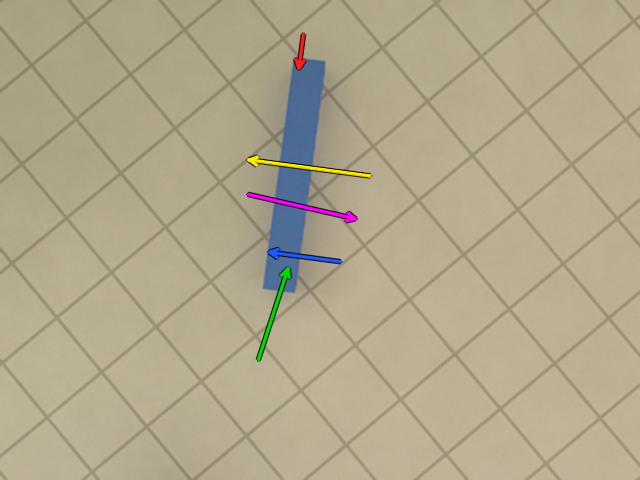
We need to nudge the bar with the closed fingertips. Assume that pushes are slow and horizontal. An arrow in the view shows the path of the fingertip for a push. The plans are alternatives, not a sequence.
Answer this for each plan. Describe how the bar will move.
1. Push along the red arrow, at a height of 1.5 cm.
It slides along with almost no turn.
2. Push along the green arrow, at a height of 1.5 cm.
It slides along with almost no turn.
